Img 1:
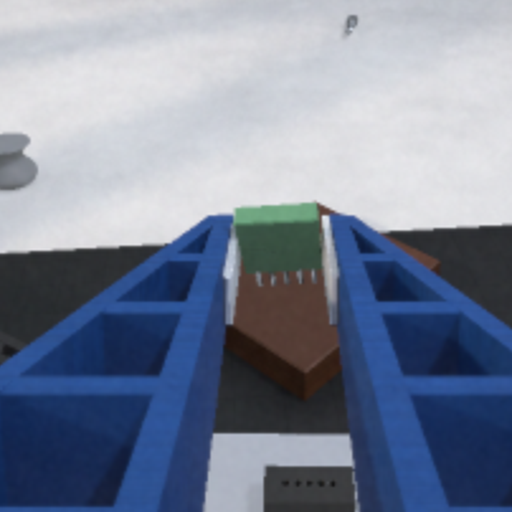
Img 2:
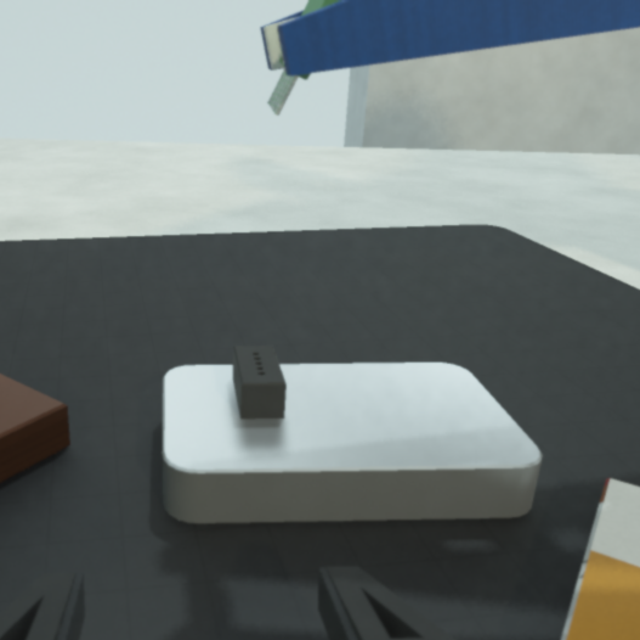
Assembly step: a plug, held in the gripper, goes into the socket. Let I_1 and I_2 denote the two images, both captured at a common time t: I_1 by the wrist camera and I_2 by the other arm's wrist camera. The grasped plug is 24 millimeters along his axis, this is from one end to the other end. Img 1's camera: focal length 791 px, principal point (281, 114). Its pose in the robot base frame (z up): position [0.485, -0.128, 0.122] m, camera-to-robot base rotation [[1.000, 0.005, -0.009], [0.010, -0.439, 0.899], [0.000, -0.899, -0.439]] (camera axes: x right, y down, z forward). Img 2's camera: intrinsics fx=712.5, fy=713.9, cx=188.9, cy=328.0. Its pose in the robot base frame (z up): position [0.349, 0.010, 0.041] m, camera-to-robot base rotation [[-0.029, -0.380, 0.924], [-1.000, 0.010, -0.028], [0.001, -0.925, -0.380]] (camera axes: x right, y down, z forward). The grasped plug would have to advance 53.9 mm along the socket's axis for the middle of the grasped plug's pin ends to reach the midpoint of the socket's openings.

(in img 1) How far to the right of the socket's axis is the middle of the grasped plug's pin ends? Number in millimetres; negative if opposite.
-4.9
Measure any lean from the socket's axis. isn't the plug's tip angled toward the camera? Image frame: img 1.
no
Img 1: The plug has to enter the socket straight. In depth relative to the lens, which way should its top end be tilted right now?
Away from the lens
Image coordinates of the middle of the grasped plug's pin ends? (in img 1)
(287, 282)
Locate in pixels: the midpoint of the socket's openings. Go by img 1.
(309, 482)
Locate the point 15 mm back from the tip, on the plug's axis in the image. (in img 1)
(280, 241)
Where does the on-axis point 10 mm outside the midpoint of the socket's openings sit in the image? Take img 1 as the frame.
(309, 450)
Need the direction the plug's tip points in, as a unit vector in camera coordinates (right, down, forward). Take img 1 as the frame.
[0.09, 0.63, 0.77]
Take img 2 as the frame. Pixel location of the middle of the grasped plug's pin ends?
(272, 109)
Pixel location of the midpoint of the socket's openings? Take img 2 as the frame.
(258, 363)
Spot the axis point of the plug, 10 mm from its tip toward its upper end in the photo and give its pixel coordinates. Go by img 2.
(299, 56)
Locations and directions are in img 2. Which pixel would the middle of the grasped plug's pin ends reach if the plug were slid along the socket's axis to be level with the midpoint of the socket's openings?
(261, 372)
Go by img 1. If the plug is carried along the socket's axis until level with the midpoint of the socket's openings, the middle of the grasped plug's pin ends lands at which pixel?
(286, 482)
